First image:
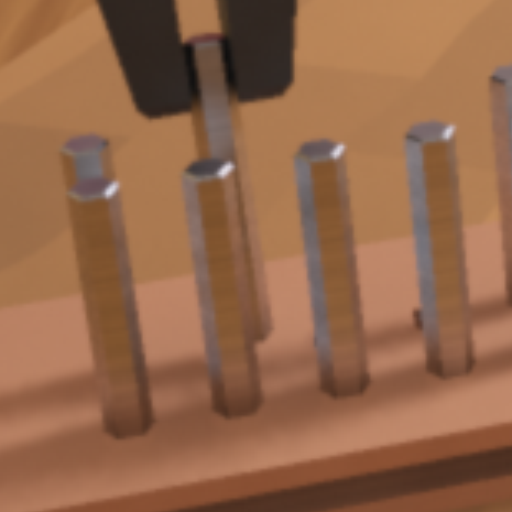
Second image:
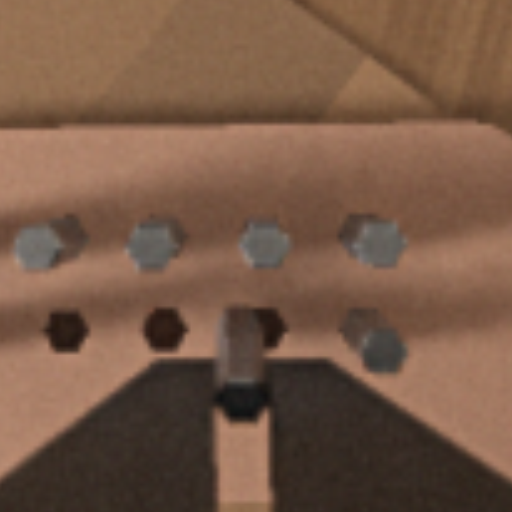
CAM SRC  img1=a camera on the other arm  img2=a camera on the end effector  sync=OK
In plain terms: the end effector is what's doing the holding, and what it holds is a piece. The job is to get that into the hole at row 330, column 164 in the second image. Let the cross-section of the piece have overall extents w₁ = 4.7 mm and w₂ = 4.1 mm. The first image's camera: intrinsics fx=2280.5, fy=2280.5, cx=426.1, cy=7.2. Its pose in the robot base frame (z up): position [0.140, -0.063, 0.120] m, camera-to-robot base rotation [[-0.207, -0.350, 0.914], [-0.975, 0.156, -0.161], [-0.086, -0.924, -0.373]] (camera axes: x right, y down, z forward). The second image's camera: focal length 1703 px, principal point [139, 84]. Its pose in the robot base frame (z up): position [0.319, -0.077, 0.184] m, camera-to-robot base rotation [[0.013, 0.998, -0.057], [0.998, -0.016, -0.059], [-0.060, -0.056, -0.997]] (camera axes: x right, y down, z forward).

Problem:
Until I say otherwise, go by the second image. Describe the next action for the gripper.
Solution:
Swing the piece's rear end 8° up in the image, pivoting on its tip. Shift the piece 7.6 mm left and 0.8 mm down in the image. Then push it straight in.
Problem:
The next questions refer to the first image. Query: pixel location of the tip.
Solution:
[250, 337]
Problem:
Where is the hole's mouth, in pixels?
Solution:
[328, 336]
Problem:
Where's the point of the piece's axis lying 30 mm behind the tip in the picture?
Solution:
[204, 40]
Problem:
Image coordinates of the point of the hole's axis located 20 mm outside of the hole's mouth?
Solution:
[306, 152]
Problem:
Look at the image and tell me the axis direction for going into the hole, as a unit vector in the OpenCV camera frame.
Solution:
[0.09, 0.92, 0.37]
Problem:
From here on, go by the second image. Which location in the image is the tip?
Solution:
[238, 324]
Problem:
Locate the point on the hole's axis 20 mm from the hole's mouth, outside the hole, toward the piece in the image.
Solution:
[154, 349]
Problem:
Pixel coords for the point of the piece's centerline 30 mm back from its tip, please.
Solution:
[242, 401]
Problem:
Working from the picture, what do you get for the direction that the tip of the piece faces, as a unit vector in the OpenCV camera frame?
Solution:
[0.05, -0.08, 1.00]
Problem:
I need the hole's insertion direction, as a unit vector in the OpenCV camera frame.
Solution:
[0.06, 0.06, 1.00]
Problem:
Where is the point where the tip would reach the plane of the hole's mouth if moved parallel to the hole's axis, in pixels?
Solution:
[238, 323]
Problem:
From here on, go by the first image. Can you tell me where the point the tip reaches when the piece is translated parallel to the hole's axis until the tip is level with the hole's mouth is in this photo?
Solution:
[252, 353]
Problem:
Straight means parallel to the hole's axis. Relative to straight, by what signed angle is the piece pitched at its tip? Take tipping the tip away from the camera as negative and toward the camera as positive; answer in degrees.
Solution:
+7°
